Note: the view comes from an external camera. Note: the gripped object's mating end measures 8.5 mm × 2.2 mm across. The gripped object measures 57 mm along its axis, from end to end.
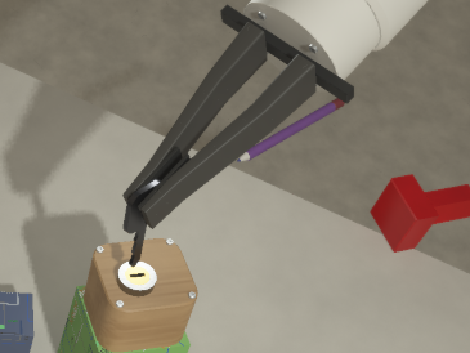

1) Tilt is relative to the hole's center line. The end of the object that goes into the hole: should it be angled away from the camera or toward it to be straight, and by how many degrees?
Away from the camera, 5°
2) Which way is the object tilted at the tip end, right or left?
Right
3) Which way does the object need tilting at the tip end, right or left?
Left
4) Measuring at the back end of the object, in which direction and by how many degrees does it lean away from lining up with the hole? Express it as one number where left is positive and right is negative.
+4°
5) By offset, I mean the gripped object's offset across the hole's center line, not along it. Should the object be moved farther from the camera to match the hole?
Yes
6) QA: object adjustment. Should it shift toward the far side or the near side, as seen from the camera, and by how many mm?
Far side, 3 mm
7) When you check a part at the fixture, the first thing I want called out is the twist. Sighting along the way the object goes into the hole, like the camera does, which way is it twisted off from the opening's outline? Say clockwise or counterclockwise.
counterclockwise
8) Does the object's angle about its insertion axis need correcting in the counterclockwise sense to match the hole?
No.
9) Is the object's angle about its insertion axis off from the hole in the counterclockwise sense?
Yes.
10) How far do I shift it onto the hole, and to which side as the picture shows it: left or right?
4 mm to the right
